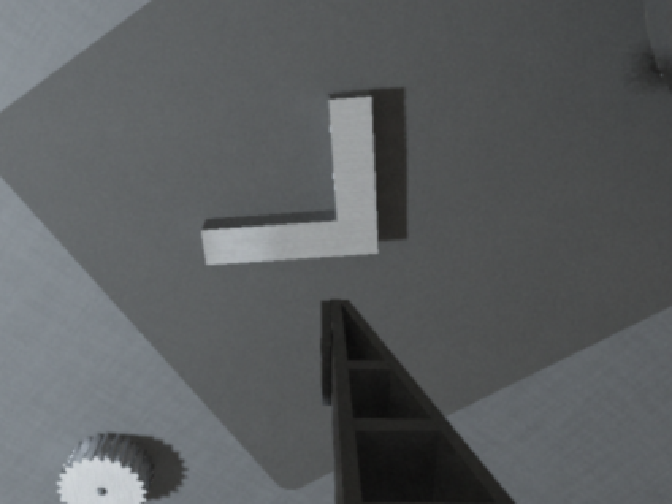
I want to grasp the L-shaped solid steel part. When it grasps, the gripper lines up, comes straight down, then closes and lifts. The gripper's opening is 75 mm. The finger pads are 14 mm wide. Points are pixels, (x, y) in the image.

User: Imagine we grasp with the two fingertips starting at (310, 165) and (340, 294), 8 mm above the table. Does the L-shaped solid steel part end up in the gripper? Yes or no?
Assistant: Yes
